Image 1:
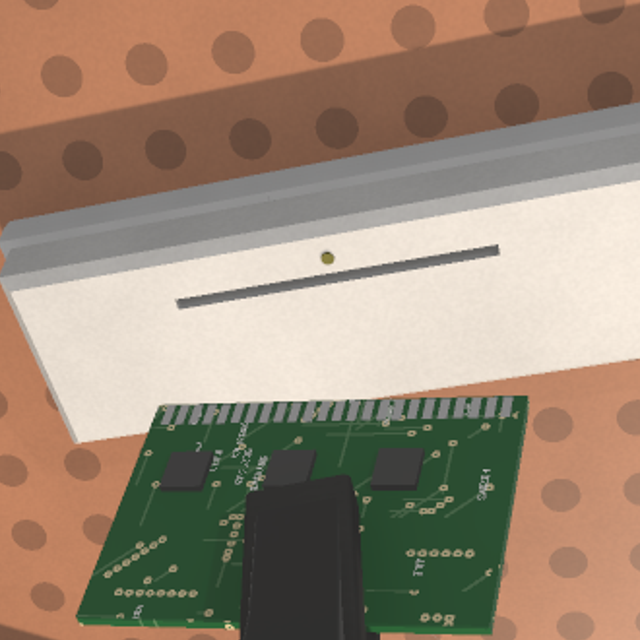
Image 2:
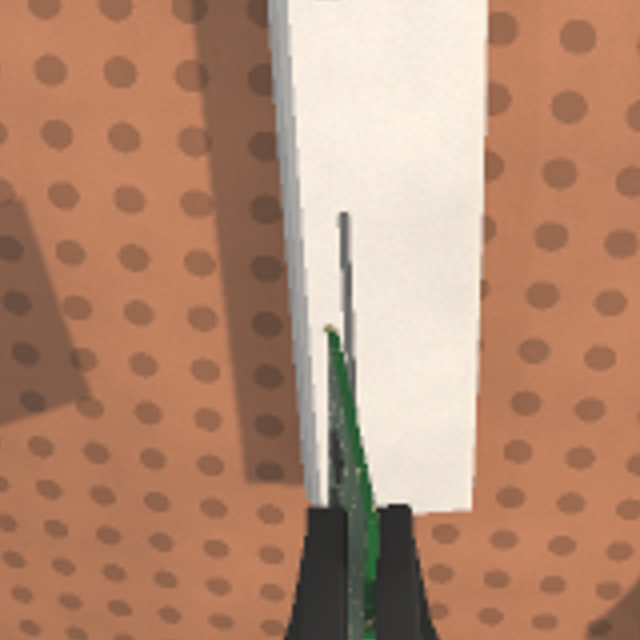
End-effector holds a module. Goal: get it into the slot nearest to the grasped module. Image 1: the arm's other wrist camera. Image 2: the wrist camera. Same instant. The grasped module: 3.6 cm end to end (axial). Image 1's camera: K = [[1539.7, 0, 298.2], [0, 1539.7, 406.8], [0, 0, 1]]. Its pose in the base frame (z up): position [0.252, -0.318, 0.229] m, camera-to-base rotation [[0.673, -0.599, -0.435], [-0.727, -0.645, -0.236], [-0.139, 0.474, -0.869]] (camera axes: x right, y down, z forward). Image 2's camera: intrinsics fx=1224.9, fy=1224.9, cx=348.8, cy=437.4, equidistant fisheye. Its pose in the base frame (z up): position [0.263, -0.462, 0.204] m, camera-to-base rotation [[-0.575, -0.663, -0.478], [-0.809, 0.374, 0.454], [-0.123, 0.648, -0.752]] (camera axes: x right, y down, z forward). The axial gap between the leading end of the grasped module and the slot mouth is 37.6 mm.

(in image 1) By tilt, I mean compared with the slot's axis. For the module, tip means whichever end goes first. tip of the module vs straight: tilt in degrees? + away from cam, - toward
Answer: -7.6°
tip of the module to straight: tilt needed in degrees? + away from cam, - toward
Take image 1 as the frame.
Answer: +7.6°
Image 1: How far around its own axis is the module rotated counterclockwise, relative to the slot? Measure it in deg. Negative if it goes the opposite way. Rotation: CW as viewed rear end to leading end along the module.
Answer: -1.5
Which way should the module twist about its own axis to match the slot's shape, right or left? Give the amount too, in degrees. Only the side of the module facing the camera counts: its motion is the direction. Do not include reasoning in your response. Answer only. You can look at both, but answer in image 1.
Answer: 1.5° left
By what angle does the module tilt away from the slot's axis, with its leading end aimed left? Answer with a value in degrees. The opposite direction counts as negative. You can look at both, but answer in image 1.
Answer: -6.7
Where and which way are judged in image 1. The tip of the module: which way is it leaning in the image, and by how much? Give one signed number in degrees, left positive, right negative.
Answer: -6.7°
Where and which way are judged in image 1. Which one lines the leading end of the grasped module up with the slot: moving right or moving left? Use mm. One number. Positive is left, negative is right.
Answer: 2.7
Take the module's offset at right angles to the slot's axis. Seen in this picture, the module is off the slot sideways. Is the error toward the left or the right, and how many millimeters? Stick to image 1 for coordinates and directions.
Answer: Toward the right, 2.7 mm
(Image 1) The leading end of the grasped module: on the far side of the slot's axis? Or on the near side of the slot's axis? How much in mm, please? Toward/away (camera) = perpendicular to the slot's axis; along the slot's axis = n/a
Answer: 6.2 mm to the near side
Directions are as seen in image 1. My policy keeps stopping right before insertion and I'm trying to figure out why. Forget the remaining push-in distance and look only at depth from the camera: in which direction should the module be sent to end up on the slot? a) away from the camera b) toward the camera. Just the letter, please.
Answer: a
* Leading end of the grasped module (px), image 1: [337, 403]
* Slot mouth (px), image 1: [333, 277]
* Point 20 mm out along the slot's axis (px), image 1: [323, 357]
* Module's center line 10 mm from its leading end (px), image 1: [321, 459]
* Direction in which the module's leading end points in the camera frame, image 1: [0.22, -0.71, 0.67]
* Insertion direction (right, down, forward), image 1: [0.09, -0.63, 0.77]
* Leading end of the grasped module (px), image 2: [332, 438]
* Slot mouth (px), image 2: [348, 327]
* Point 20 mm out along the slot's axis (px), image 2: [356, 392]
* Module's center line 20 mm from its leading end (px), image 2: [351, 534]
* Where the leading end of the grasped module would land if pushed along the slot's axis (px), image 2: [321, 309]
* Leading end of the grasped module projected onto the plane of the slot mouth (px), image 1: [355, 246]
